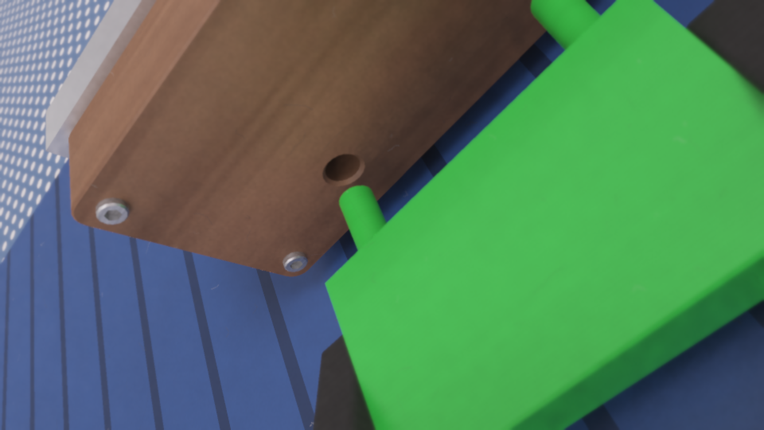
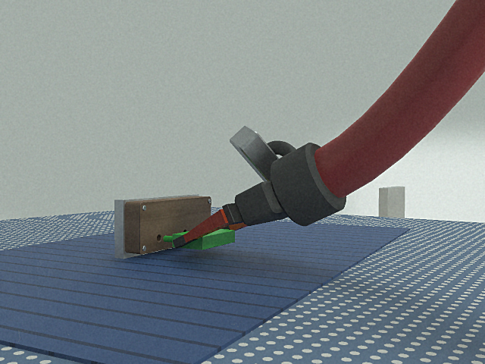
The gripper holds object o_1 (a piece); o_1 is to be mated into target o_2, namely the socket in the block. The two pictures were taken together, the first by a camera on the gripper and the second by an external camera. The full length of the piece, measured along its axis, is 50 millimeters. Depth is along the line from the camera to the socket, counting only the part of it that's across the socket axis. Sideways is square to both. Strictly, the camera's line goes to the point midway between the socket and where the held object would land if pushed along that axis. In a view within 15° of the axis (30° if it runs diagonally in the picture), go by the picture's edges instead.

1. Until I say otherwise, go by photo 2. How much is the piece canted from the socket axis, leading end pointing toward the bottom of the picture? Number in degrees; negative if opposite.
0
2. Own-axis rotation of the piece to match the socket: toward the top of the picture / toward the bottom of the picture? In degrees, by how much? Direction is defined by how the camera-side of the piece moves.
0 degrees
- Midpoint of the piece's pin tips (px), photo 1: (442, 105)
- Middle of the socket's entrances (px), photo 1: (427, 81)
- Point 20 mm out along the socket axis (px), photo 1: (477, 159)
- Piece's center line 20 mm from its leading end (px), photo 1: (497, 192)
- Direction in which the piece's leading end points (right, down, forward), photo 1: [-0.33, -0.72, 0.61]
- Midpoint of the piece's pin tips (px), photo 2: (178, 236)
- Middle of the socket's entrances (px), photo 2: (172, 235)
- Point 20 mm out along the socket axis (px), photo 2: (188, 237)
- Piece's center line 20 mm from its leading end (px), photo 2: (194, 237)
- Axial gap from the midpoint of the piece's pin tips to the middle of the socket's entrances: 7 mm
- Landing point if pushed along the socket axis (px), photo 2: (172, 235)
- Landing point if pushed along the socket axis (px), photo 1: (427, 81)
